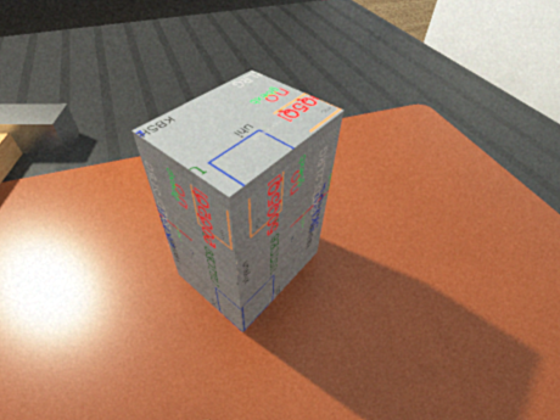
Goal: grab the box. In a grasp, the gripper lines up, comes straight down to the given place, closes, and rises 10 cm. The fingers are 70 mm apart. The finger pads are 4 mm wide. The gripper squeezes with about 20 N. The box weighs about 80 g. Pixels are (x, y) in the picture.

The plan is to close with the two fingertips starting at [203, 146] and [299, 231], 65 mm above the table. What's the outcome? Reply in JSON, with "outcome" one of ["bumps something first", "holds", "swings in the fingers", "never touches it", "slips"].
{"outcome": "holds"}
